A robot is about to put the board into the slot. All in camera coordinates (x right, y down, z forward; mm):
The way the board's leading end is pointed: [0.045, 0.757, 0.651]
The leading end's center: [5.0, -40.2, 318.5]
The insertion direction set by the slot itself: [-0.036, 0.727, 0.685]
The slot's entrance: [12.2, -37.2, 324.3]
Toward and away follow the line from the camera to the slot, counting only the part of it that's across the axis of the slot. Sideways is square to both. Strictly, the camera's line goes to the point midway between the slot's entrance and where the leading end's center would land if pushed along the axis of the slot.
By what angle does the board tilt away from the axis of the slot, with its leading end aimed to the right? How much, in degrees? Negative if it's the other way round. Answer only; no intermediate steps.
5
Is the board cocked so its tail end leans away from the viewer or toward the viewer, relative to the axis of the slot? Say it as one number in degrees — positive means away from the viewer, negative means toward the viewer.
2
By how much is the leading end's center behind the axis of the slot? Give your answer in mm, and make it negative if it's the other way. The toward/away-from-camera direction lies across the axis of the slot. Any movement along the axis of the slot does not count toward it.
-3
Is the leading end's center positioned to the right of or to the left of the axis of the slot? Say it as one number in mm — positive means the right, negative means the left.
-7
